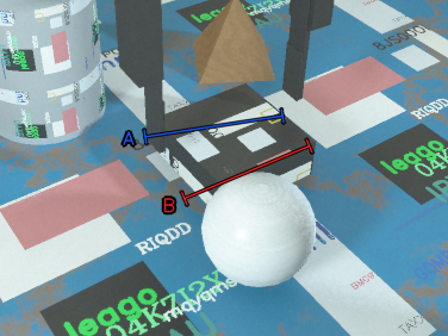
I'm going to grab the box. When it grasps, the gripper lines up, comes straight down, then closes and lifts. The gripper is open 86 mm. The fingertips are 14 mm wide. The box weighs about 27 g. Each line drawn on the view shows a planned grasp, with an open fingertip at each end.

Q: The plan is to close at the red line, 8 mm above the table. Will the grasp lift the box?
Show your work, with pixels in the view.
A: Open fingertips: (184, 198) and (309, 145)
Way in: clear.
The fingers overlap it by 17 mm from their tips.
Width at the pads: 64 mm
Once gripped, the pads press on it head-on.
Weight: about 27 g
Center of mass: (233, 145), 19 mm horizontally from the middle of where it's gripped
The pads can hold that.
Answer: Yes
